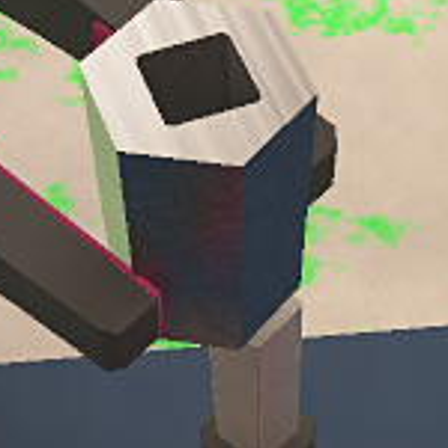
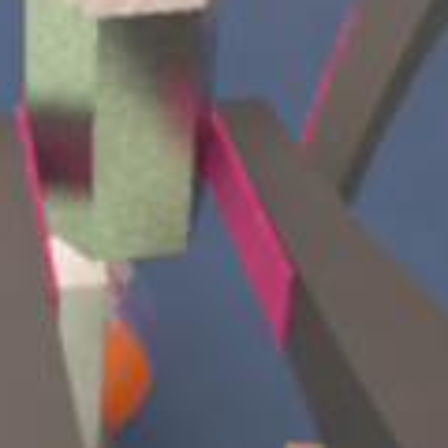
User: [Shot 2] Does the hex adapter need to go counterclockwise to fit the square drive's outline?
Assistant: Yes
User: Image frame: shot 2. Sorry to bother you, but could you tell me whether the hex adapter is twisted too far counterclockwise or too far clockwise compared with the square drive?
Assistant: Clockwise
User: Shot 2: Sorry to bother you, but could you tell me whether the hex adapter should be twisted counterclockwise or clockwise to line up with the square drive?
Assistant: Counterclockwise
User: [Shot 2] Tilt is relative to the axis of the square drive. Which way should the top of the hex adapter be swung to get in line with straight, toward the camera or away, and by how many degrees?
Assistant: Toward the camera, 2°
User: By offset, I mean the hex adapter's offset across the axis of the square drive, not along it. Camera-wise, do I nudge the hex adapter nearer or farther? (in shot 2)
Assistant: farther
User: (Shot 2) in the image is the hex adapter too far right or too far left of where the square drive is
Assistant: too far right
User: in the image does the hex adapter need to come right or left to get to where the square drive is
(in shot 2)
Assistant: left
